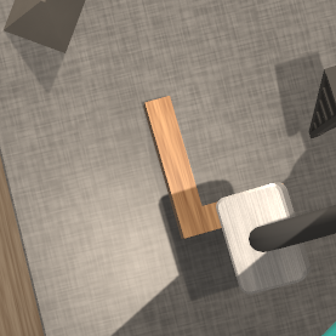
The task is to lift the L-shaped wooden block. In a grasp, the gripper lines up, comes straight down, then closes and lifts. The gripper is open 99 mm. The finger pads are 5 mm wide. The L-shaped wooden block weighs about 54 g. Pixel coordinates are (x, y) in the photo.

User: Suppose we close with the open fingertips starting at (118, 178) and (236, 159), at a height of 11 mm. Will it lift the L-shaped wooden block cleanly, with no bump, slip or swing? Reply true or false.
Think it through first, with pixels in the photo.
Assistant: Way in: clear.
The fingers overlap it by 12 mm from their tips.
Width at the pads: 21 mm
Once gripped, the pads press on it about 5° from head-on.
Weight: about 54 g
Center of mass: (201, 182), 23 mm horizontally from the middle of where it's gripped
The pads can hold that.
Answer: true
